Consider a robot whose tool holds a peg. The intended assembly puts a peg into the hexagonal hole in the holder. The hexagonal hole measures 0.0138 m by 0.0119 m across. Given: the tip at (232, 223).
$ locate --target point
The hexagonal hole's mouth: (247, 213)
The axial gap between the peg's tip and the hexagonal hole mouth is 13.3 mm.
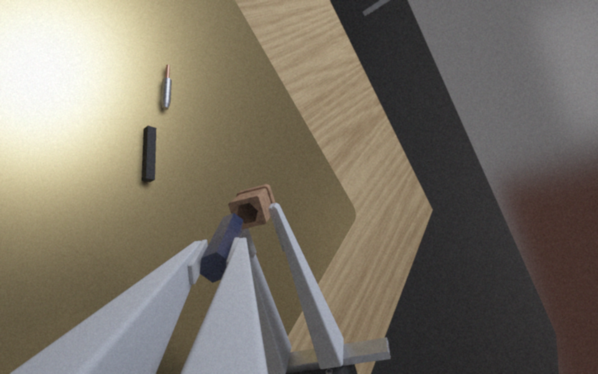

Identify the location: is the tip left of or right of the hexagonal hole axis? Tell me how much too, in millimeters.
4.8 mm left
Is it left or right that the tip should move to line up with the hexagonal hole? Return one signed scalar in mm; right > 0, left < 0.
+4.8
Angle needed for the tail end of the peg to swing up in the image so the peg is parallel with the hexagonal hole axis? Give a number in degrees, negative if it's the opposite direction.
-3
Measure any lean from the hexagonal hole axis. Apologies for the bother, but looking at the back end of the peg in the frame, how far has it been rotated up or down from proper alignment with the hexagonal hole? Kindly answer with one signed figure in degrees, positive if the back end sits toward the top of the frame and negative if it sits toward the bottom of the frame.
+3°
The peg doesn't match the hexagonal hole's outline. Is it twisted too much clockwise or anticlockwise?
anticlockwise
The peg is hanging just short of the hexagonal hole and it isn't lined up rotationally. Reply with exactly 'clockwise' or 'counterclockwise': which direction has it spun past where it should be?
counterclockwise
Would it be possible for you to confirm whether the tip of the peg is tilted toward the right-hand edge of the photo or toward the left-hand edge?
It is tilted toward the left-hand edge.
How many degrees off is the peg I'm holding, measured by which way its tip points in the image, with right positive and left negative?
-12°
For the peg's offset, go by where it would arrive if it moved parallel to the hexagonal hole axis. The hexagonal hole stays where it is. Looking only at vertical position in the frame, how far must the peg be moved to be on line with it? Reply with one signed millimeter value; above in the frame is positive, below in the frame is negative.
+2.3 mm
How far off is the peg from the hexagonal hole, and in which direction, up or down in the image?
2.3 mm down
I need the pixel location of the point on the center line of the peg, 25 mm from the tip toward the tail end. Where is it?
(227, 237)
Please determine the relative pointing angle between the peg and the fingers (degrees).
0
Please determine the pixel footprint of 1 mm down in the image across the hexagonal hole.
1.6
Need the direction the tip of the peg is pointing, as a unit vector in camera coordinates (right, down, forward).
[-0.06, -0.17, 0.98]
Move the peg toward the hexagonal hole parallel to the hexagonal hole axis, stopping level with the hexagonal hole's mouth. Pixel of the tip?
(239, 216)
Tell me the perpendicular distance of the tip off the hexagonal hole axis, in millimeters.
5.4
